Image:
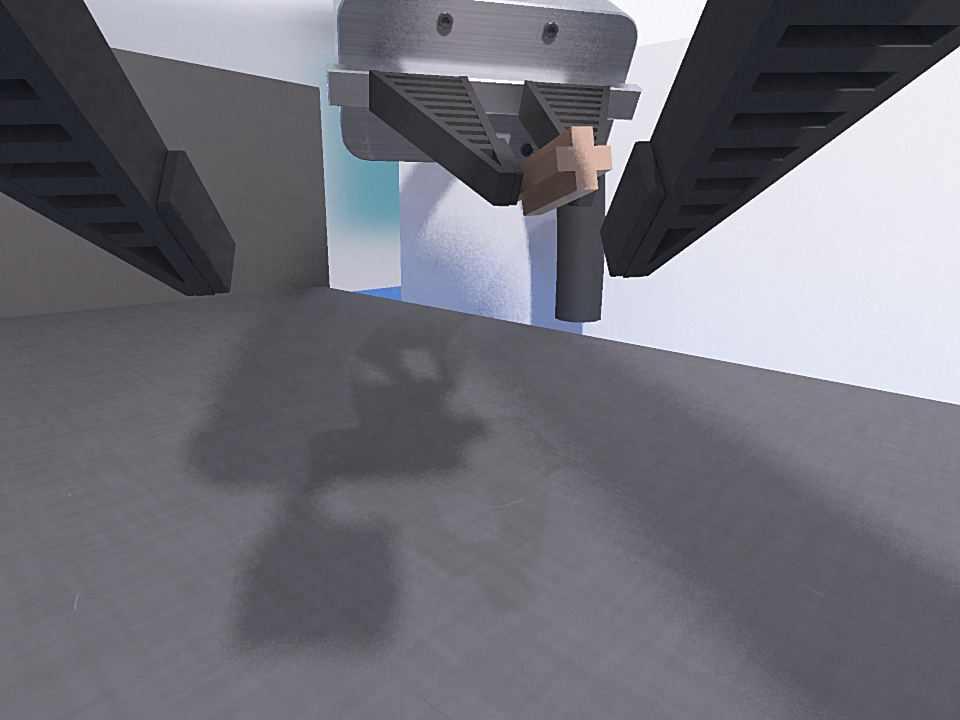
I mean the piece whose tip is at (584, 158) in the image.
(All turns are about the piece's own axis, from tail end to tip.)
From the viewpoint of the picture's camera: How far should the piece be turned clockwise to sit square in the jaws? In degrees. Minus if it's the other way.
4
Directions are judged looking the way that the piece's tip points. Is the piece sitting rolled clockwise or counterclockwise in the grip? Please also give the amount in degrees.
Clockwise, 4°
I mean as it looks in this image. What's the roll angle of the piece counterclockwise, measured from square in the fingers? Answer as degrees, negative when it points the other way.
4
